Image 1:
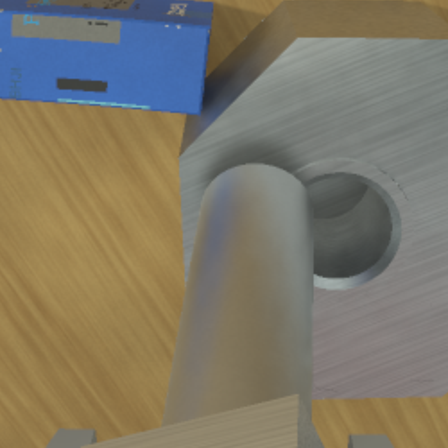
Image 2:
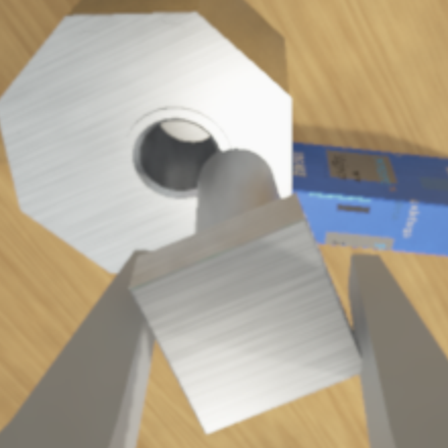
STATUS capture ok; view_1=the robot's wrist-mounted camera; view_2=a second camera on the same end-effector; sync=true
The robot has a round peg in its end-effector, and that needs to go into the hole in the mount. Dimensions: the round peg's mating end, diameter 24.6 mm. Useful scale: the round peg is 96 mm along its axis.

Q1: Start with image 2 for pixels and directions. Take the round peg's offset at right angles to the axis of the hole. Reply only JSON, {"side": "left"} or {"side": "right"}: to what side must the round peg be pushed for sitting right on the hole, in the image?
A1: {"side": "left"}

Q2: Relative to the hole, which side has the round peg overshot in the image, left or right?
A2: Right

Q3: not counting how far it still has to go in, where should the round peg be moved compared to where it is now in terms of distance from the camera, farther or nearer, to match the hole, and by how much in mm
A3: nearer, 3.1 mm

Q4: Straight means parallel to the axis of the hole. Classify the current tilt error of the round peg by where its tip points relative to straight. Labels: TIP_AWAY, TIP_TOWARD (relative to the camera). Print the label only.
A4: TIP_AWAY

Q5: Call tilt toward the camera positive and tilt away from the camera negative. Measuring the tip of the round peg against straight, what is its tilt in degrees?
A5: -12°

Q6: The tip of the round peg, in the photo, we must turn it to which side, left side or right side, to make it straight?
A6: right

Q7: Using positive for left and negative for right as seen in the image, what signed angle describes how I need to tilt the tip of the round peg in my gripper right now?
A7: -2°

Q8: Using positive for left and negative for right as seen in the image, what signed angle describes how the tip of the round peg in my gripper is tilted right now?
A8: 2°
